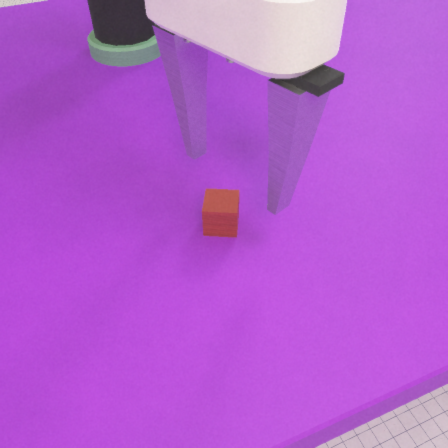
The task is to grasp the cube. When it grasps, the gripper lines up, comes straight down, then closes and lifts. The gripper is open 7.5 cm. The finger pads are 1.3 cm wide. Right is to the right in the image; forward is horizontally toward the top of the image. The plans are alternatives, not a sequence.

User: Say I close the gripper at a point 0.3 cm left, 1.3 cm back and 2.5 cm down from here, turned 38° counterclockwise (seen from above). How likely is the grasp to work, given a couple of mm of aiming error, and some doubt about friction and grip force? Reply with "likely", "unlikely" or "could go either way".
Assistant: likely

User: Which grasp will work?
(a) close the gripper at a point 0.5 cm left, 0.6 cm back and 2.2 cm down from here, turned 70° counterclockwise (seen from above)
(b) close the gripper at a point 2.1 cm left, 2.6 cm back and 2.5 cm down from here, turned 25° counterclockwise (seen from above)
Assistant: (a)

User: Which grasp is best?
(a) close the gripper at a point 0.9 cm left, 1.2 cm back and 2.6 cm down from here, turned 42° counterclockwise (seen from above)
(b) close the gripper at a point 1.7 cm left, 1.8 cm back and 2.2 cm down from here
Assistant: (a)
